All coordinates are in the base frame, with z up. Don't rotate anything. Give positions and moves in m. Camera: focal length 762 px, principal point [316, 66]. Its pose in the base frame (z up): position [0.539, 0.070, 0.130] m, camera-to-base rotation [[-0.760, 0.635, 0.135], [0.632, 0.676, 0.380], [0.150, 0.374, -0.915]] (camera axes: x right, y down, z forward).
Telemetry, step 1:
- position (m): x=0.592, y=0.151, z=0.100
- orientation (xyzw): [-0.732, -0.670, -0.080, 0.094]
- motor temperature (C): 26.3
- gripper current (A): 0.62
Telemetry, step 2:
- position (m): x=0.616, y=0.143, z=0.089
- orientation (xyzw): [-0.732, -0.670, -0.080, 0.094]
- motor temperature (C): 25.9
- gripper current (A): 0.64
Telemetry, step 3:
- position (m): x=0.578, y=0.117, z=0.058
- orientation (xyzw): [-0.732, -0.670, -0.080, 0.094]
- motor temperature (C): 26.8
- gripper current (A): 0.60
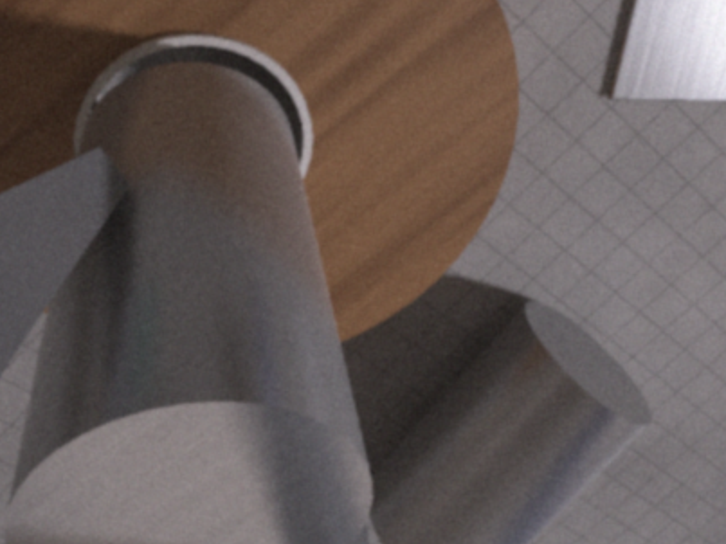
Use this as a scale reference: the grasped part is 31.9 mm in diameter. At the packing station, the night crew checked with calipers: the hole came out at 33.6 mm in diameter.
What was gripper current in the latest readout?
0.60 A
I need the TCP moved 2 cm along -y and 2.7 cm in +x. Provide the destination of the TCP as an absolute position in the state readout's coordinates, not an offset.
x=0.605, y=0.097, z=0.058
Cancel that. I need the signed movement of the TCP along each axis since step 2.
x=-0.038, y=-0.026, z=-0.031
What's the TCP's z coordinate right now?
0.058 m
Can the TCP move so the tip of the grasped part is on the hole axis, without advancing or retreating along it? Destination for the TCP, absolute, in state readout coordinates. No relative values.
x=0.577, y=0.118, z=0.058
